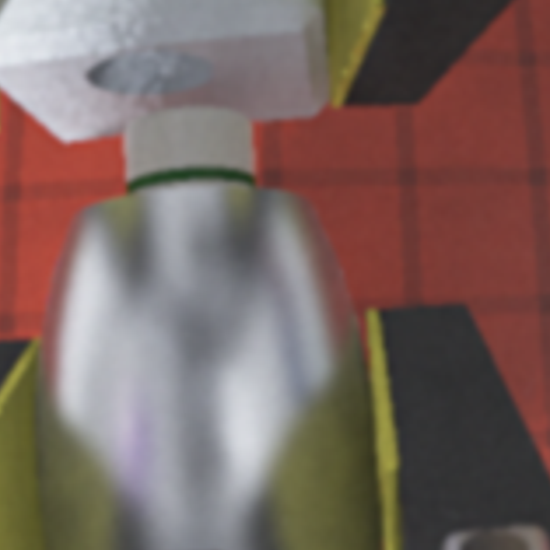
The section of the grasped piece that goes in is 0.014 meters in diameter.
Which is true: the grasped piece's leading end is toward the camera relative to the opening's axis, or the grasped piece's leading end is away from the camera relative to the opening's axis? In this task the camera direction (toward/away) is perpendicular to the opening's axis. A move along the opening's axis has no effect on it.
Away

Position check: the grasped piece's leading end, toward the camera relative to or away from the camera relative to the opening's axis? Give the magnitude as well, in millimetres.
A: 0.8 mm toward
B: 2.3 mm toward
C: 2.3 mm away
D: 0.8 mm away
C

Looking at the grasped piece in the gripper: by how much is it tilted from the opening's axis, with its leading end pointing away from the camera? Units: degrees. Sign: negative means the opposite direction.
0.0

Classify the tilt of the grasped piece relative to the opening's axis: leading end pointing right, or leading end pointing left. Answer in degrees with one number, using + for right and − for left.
0.0
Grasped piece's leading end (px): [188, 125]
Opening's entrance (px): [151, 74]
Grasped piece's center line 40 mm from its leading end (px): [210, 492]
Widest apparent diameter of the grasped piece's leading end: 121 px
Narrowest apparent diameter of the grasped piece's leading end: 34 px
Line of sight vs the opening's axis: 70.6°
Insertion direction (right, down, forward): [-0.07, -1.00, -0.02]
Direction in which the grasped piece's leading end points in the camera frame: [-0.07, -1.00, -0.02]
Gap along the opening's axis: 5.4 mm
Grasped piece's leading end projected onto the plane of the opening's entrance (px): [186, 79]
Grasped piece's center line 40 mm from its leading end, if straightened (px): [210, 492]
